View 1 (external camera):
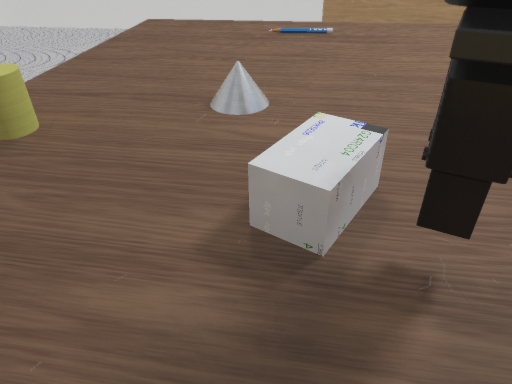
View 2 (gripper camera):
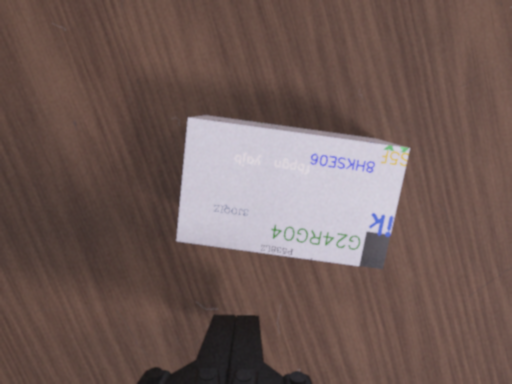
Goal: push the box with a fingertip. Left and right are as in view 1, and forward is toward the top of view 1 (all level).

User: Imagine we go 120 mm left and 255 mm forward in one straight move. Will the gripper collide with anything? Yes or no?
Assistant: Yes
